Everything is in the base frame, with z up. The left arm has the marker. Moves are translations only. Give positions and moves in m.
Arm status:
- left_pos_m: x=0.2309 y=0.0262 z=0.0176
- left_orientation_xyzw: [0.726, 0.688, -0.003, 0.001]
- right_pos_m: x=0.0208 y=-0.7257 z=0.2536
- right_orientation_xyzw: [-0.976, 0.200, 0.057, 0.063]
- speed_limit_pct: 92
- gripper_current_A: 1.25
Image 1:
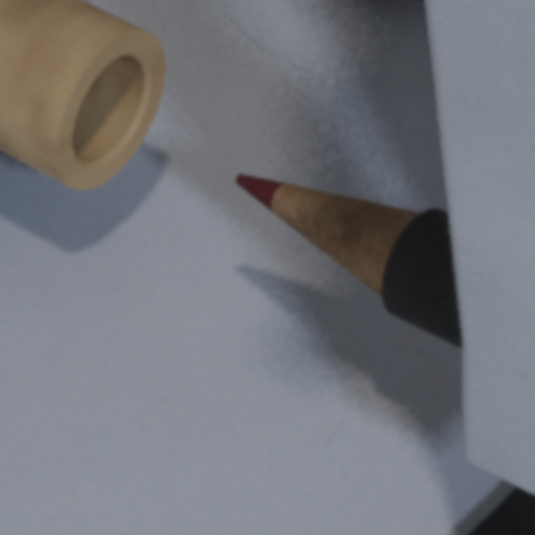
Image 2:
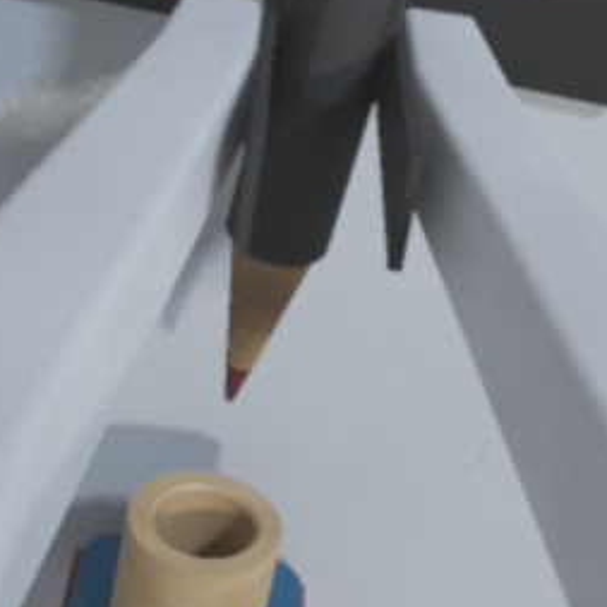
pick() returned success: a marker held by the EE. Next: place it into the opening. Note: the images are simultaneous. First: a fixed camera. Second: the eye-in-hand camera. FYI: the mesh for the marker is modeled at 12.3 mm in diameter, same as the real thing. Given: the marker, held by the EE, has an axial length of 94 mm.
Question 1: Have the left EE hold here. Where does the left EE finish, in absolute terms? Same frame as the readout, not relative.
x=0.2309 y=0.0262 z=0.0176
